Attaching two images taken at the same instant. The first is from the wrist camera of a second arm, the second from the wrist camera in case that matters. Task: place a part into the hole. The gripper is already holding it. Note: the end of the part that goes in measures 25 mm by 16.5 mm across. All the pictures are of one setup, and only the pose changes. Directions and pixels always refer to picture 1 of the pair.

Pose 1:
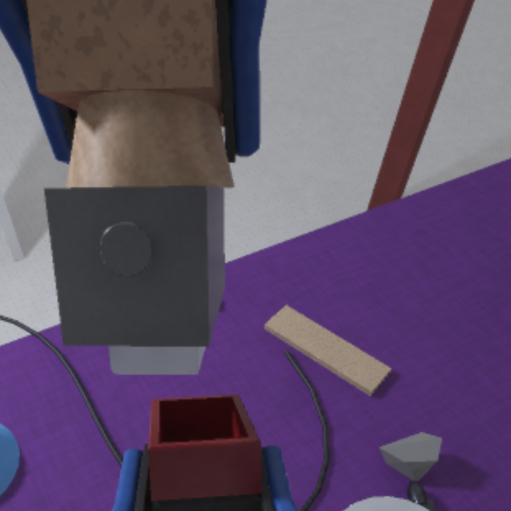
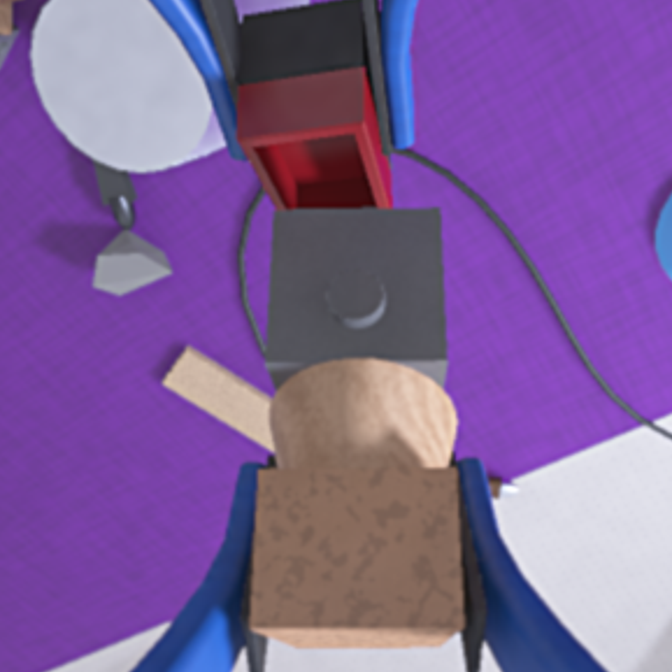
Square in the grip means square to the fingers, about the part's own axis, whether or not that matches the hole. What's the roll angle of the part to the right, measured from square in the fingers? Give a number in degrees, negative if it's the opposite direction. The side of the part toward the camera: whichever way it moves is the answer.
2
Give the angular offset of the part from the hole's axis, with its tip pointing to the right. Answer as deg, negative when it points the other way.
-1
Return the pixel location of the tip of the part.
[165, 355]
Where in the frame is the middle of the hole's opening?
[199, 417]
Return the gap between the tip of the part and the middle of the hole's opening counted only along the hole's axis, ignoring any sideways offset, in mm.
12.6 mm

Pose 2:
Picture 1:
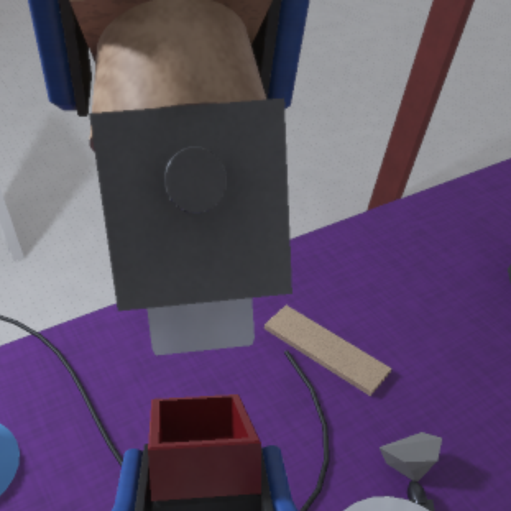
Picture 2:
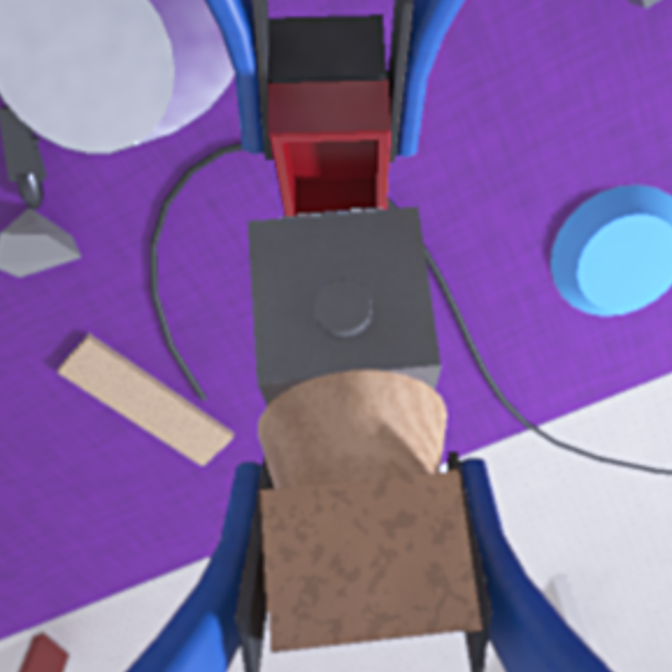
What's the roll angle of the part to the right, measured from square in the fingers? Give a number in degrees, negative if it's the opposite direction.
0
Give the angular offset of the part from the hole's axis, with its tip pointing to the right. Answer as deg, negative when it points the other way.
3
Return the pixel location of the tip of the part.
[199, 336]
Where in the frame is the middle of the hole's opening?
[199, 417]
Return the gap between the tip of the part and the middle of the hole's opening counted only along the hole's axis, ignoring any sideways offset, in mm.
18.8 mm
